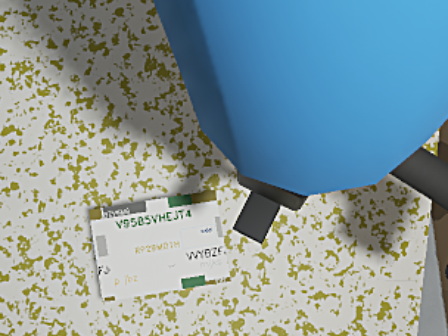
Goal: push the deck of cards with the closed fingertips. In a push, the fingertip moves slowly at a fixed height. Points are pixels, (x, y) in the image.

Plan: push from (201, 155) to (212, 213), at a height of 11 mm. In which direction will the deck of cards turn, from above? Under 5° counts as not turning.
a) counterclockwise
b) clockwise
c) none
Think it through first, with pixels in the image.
In the image, it goes mostly down.
The center of mass is at (158, 244).
The push's line passes right of the center of mass.
Pushing down, right of the center of mass, turns it clockwise.
Answer: b
